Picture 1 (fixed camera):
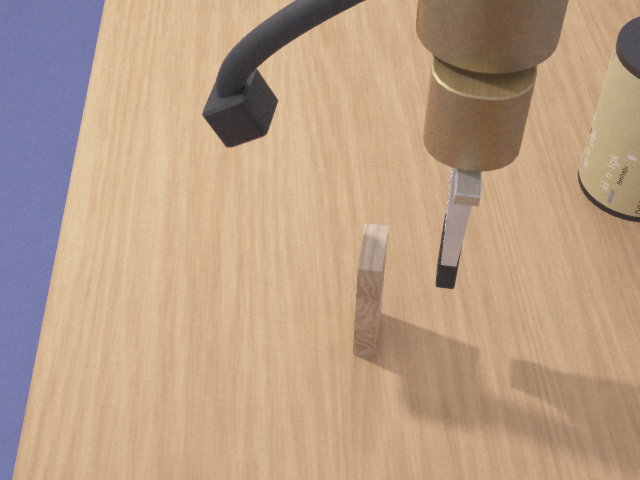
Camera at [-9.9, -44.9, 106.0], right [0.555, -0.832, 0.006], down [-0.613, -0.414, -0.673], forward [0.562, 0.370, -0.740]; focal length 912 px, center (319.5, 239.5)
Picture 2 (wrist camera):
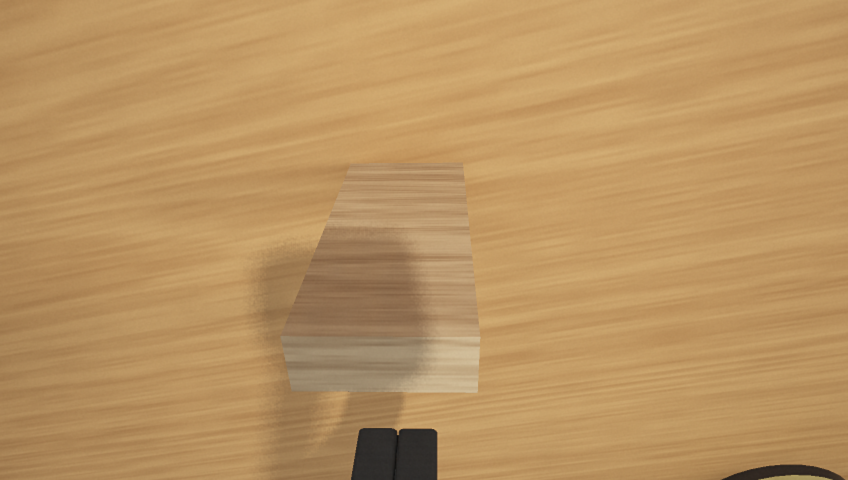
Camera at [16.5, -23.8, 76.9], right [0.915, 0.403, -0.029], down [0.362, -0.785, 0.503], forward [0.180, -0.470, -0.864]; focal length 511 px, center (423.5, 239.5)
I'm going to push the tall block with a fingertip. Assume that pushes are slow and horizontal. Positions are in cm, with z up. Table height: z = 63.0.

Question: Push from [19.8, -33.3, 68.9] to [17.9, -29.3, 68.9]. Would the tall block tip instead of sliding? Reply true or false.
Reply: true
